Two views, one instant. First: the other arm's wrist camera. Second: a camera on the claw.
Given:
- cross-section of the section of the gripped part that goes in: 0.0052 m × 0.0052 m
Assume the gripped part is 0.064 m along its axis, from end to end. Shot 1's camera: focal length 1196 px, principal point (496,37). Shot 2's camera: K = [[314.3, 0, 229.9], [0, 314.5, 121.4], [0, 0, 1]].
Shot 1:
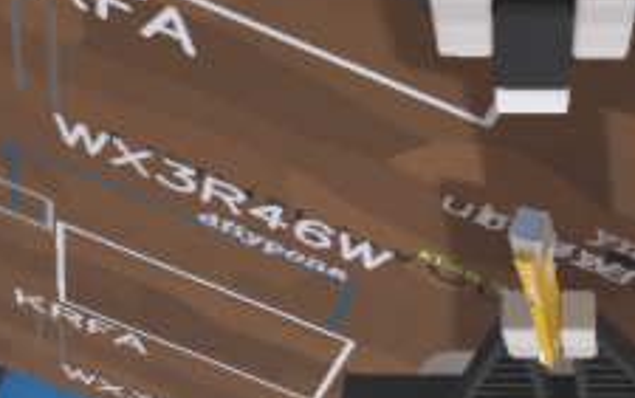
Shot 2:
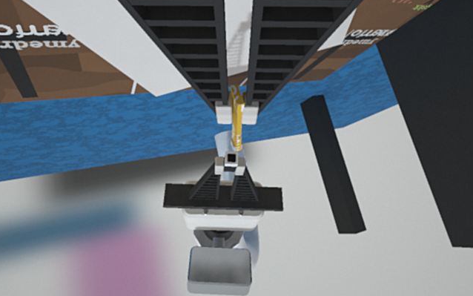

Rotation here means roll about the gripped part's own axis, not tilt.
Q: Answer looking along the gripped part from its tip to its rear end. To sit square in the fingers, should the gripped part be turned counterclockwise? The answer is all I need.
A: yes

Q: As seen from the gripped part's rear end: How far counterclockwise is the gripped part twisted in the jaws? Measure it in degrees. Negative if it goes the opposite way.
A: 19.0

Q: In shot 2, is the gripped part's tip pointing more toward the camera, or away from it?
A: away

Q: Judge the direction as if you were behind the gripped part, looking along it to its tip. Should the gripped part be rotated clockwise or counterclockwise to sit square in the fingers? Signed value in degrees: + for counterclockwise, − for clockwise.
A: -19.0
